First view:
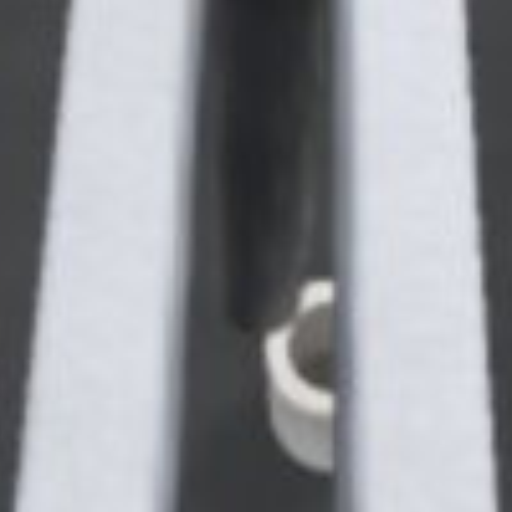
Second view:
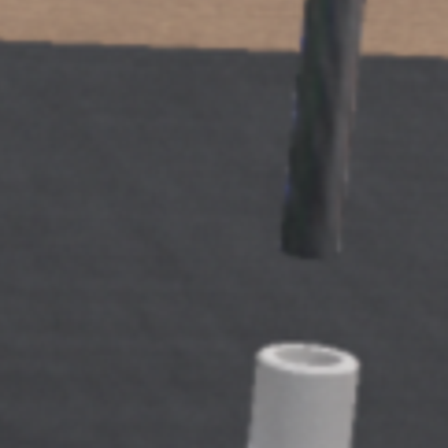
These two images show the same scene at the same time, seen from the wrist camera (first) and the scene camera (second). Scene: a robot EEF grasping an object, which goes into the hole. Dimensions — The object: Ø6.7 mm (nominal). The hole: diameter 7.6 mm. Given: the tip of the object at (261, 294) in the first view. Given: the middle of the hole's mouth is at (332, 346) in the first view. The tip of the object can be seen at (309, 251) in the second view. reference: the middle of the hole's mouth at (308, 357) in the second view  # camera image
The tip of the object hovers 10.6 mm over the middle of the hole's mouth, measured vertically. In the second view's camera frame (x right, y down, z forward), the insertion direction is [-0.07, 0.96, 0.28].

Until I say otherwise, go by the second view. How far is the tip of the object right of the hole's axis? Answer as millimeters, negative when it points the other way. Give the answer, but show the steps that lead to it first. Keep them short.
Tip at (309, 251), hole at (308, 357)
Gap along the axis ≈ 10.6 mm
Pushed straight in, it lands at (300, 343)
Its miss has a component of 9.2 px left
Scale that way ≈ 8.99 px/mm
Offset = 9.2 / 8.99 = 1.0 mm
Final answer: -1.0
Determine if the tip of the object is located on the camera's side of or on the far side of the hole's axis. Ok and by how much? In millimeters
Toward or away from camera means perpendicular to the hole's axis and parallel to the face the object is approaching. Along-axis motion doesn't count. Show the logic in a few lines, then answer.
The second view: tip at (309, 251), hole at (308, 357)
The first view: tip at (261, 294), hole at (332, 346)
Let g be the gap along the axis, d the offset away from the second view's camera, and s the offset to the right in the second view
s ≈ -1.0 mm
In the second view it looks 11.7 mm out along the axis: 0.97 g + 0.25 d = 11.7
In the first view it looks -5.6 mm across the axis (right is positive): -0.92 d + 0.4 s = -5.6
Solving: g = 10.6 mm, d = 5.7 mm
Final answer: 5.7 mm to the far side
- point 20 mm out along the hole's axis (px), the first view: (331, 273)
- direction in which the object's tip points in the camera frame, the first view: [-0.02, 0.51, 0.86]
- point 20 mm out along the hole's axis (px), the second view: (325, 181)
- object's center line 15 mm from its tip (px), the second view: (322, 121)
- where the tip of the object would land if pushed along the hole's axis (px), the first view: (265, 332)
